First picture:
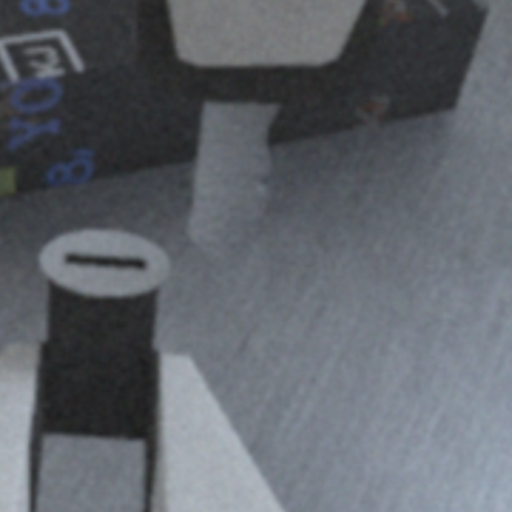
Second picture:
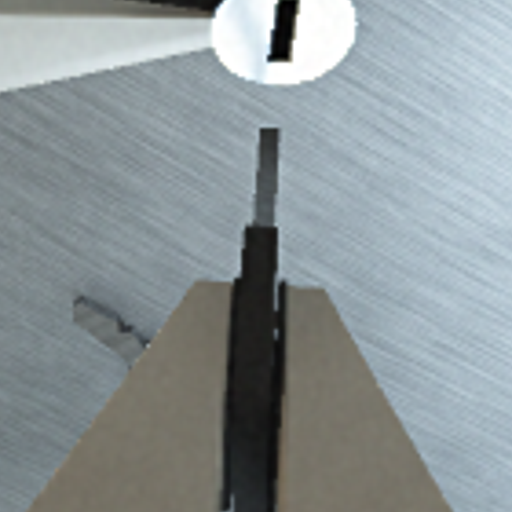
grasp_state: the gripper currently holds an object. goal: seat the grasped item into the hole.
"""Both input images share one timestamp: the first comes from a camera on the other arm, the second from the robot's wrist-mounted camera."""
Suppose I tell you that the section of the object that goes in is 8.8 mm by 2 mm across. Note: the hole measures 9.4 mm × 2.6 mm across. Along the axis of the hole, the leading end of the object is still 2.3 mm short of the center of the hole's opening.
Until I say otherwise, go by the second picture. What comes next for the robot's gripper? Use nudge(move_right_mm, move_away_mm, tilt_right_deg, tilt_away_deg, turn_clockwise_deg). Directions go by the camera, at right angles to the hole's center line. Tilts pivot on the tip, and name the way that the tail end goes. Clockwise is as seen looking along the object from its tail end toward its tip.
nudge(3.2, -13.0, 8, 2, 5)

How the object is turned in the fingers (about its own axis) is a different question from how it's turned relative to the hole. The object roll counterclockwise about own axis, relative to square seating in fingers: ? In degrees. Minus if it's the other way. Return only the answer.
1
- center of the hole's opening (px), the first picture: (105, 261)
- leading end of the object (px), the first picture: (224, 253)
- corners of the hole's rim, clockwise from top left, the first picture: (64, 253), (146, 258), (146, 270), (63, 264)
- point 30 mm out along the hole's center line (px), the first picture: (123, 9)
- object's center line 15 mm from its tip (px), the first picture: (240, 141)
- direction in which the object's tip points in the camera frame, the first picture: [-0.10, 0.86, 0.50]
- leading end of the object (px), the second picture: (270, 139)
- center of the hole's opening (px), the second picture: (284, 29)
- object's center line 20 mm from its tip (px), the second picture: (261, 278)
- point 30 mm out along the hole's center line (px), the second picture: (320, 246)
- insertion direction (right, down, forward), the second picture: [-0.17, -0.57, 0.80]
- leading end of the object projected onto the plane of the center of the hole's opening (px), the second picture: (268, 124)
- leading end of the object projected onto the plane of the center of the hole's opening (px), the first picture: (222, 270)

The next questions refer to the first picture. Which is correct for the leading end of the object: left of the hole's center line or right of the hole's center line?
right

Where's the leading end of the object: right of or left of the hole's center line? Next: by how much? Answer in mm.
13.3 mm right

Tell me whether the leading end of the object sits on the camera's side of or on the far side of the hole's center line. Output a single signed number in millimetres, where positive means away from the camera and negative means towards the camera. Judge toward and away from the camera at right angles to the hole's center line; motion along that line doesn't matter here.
0.5

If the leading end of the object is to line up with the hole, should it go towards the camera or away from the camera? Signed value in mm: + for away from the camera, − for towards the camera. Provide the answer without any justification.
-0.5
